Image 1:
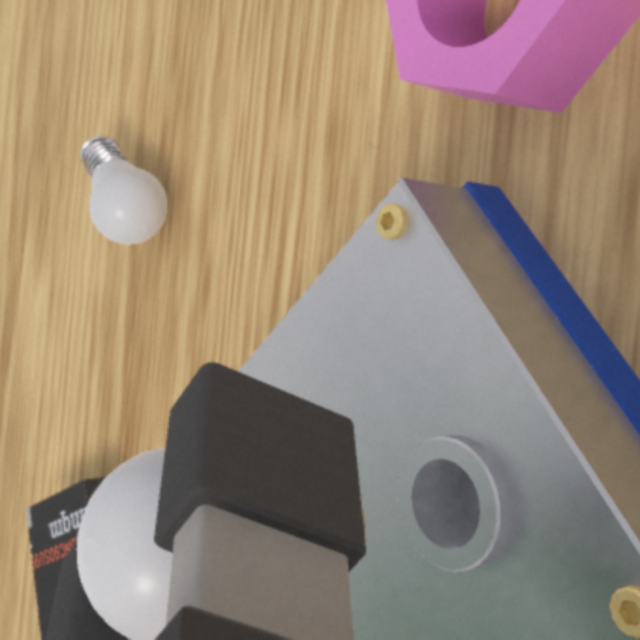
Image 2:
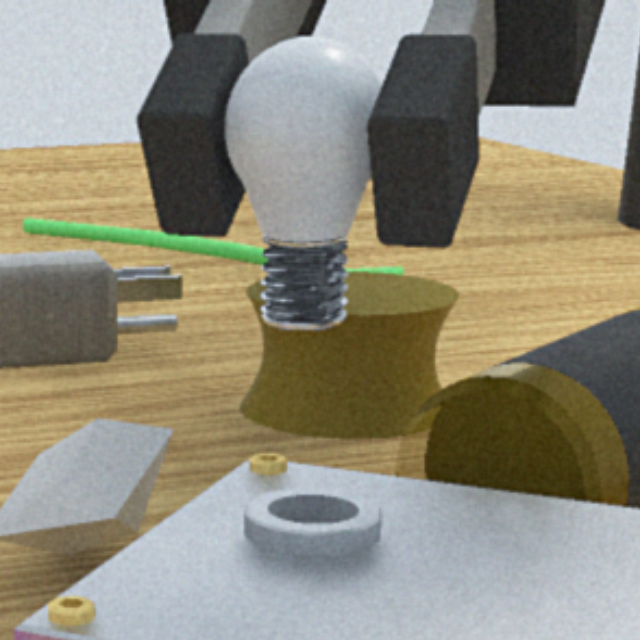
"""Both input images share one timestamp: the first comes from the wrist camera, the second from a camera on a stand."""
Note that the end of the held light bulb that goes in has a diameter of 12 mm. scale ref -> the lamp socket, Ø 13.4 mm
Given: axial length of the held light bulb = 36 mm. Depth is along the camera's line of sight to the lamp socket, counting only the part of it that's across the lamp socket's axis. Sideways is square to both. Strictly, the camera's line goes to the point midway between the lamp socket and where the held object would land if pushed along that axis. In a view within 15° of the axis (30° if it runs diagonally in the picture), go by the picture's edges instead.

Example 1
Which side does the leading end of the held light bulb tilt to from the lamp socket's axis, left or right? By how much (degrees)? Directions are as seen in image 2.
right, 1.6°

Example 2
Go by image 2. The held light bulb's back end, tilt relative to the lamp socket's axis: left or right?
left

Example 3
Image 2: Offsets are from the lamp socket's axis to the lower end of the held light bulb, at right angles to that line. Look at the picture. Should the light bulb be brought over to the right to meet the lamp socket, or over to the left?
right

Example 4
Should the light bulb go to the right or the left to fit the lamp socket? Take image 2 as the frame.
It should go to the right.

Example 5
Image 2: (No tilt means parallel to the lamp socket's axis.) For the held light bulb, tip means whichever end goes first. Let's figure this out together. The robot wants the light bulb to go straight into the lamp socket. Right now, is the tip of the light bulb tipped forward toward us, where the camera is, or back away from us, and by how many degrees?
Back away from us, 2.8 degrees.

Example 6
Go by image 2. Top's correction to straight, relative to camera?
2.8° away from the camera.

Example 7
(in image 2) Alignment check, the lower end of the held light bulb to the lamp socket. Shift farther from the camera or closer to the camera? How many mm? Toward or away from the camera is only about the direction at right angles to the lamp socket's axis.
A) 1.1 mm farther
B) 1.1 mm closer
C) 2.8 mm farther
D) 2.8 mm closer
D
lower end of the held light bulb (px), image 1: [337, 526]
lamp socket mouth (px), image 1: [444, 503]
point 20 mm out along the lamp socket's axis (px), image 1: [352, 520]
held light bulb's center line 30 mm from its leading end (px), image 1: [139, 547]
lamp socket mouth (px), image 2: [313, 509]
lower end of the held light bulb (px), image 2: [303, 319]
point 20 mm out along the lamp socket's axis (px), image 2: [320, 372]
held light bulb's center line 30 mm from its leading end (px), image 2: [307, 89]
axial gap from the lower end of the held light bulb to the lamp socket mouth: 26.7 mm
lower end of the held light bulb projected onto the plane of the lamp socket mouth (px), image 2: [295, 502]
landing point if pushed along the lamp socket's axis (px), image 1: [464, 502]
